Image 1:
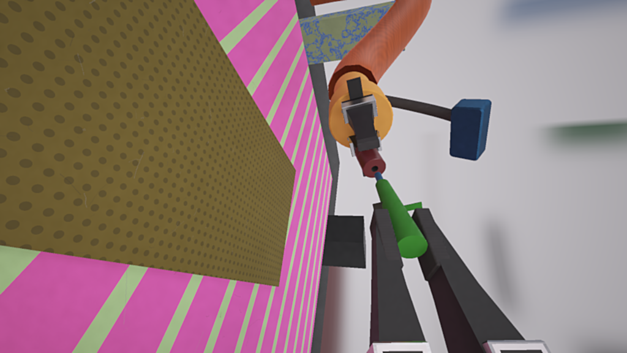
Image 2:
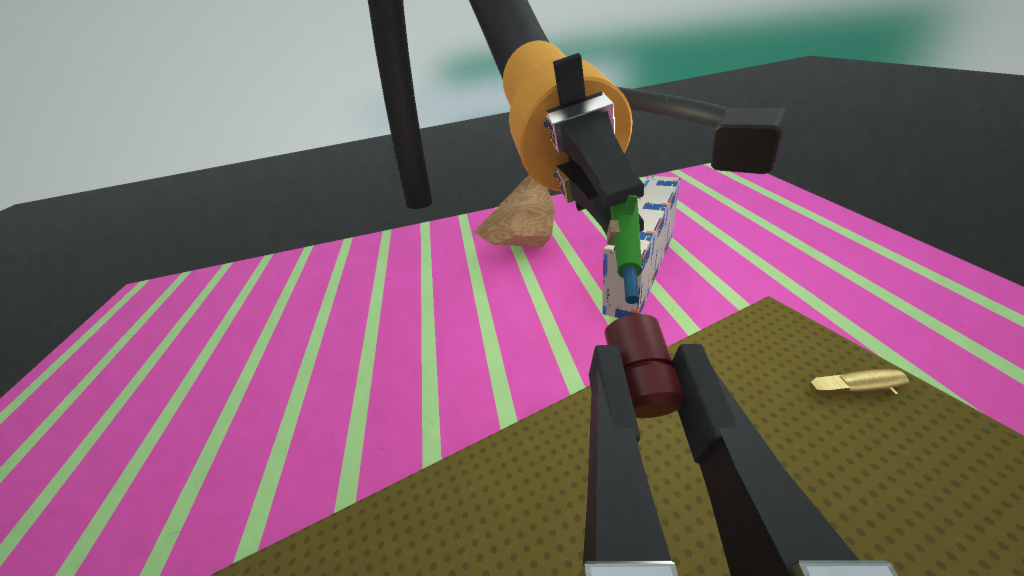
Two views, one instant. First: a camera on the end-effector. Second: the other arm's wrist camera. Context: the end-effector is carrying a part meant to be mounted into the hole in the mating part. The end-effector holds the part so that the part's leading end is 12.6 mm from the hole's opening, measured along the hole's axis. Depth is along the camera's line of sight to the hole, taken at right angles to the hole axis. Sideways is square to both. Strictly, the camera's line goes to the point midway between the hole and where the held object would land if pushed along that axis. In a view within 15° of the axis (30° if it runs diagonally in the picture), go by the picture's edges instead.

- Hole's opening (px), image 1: [374, 168]
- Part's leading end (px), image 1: [377, 174]
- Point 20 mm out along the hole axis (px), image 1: [383, 184]
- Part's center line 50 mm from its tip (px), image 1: [396, 215]
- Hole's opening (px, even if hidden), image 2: [630, 327]
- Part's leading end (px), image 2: [632, 299]
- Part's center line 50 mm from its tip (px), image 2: [624, 217]
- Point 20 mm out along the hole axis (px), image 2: [617, 282]
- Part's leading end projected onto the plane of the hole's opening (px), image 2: [641, 329]
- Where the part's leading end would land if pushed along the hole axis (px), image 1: [372, 165]
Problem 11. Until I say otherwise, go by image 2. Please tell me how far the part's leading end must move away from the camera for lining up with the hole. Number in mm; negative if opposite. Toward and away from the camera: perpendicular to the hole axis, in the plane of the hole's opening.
-3
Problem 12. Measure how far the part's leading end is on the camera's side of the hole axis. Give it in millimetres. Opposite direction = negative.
-3
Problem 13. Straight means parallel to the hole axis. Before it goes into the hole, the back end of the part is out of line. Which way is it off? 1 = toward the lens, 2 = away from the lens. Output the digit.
2
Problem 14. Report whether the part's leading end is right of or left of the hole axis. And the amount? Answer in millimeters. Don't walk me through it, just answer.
Right, 3 mm
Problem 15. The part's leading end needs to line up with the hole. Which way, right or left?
Left
